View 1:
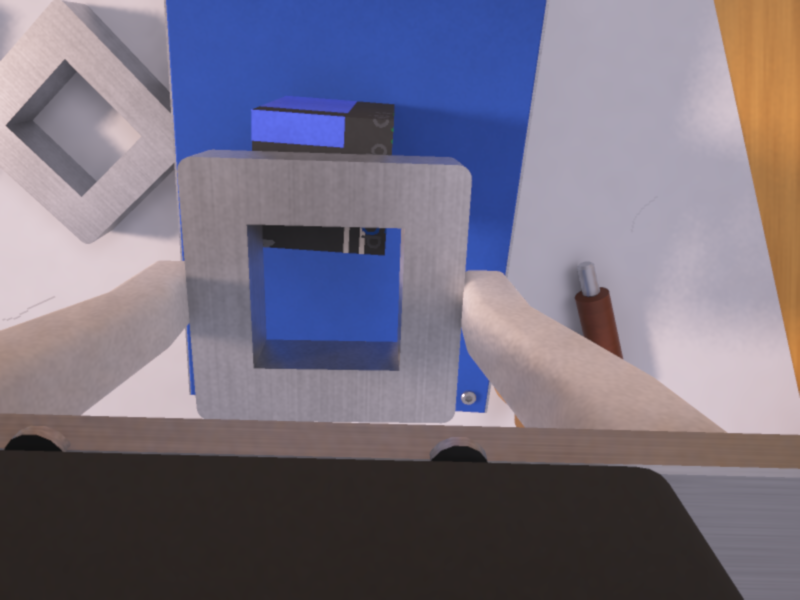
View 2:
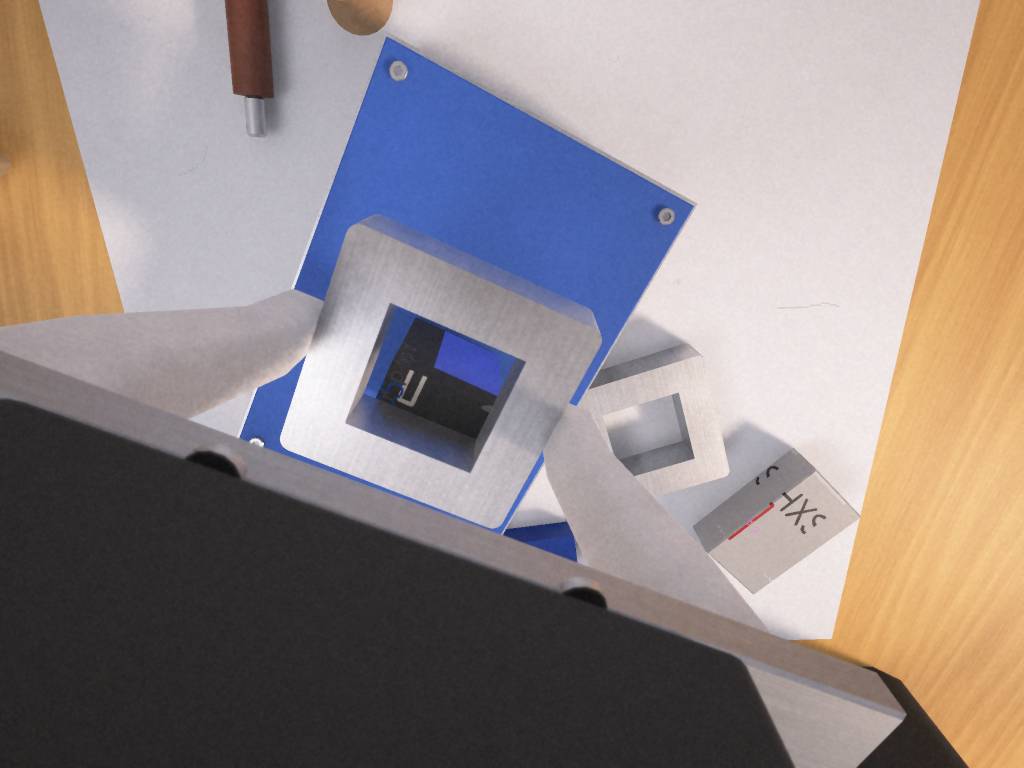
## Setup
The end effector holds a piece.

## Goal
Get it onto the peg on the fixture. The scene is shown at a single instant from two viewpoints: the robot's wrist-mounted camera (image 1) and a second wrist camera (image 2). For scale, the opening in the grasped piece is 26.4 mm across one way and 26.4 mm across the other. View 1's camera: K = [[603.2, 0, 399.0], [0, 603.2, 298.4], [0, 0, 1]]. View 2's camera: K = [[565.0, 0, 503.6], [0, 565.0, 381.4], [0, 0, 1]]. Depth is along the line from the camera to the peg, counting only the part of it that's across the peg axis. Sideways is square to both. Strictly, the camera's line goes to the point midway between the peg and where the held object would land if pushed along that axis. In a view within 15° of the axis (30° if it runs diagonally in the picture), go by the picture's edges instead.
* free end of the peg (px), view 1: (321, 186)
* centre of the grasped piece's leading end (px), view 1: (332, 278)
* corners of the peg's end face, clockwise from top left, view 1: (251, 109), (394, 120), (384, 255), (253, 246)
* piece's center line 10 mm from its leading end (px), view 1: (328, 294)
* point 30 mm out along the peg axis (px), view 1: (296, 229)
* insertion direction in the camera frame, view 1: [-0.01, -0.38, 0.93]
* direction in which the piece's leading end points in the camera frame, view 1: [-0.03, -0.32, 0.95]
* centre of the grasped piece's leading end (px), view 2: (442, 366)
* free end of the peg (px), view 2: (423, 434)
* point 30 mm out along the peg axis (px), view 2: (402, 510)
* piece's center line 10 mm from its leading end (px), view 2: (435, 385)
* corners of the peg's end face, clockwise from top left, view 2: (392, 361), (500, 410), (451, 500), (348, 457)
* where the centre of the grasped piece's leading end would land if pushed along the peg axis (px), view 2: (443, 362)
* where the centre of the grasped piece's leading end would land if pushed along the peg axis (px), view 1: (333, 274)
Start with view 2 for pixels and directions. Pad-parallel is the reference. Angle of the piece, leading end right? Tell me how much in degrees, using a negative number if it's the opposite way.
2
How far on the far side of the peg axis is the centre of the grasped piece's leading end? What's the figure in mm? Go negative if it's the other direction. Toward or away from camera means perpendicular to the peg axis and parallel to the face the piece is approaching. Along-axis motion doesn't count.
-17.8
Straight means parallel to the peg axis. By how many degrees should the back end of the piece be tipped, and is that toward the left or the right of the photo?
2°, toward the right.
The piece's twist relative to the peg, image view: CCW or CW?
CCW
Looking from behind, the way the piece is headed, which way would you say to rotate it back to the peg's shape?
Clockwise.
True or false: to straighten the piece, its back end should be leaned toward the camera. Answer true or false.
true
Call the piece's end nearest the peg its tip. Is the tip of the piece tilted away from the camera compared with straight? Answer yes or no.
no
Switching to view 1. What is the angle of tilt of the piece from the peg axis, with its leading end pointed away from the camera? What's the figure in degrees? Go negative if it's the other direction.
4
